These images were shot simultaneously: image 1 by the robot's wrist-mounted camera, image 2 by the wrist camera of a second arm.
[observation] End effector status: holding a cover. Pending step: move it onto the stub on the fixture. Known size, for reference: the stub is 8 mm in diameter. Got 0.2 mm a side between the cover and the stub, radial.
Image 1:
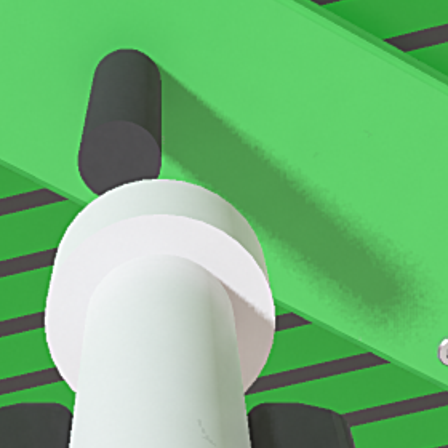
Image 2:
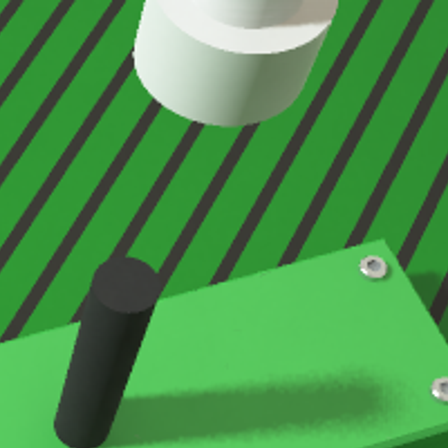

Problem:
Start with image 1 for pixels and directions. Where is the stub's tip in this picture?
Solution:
(119, 161)
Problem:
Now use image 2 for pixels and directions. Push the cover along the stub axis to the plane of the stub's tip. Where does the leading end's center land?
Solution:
(149, 266)
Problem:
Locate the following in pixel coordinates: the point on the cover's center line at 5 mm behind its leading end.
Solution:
(234, 17)
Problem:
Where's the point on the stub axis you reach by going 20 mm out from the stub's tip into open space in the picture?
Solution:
(164, 162)
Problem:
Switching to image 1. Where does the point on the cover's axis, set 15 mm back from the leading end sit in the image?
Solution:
(160, 362)
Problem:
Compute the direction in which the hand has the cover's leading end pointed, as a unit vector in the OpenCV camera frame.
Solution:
[0.00, -0.36, 0.93]
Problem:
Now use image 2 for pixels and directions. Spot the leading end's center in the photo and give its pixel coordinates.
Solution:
(219, 62)
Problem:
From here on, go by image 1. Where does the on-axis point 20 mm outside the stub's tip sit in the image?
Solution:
(112, 230)
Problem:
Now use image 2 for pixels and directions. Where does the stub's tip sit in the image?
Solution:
(126, 284)
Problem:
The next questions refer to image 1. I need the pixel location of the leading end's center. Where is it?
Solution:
(160, 280)
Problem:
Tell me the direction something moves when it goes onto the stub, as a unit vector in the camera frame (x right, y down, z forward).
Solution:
[0.00, -0.36, 0.93]
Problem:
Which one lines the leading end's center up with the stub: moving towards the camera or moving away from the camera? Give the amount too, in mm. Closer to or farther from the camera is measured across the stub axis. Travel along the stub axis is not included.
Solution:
0.2 mm towards
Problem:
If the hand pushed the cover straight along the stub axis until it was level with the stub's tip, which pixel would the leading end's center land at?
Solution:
(160, 165)
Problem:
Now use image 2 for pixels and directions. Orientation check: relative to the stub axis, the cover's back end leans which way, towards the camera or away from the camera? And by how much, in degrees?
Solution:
0.0°
